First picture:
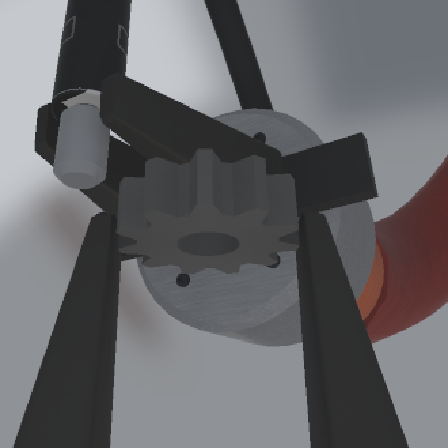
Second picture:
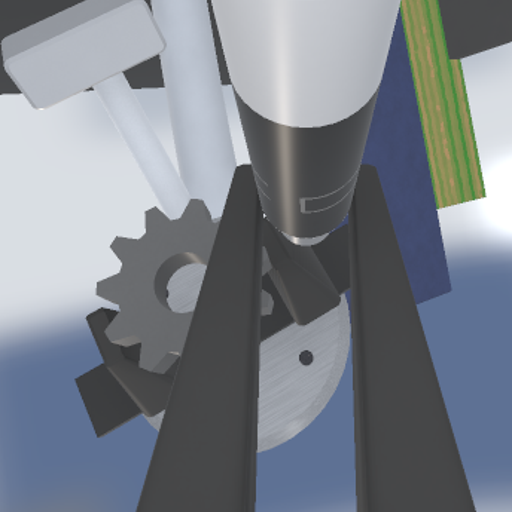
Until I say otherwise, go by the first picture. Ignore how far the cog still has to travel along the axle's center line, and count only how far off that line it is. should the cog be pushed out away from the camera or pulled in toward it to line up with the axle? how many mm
pushed out away from the camera, 6.9 mm
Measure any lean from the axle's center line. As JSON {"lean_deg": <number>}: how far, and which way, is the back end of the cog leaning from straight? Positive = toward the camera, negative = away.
{"lean_deg": -2}
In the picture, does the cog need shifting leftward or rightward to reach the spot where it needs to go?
It needs shifting leftward.
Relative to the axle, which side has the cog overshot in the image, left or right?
Right
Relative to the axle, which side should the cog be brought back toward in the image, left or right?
Left
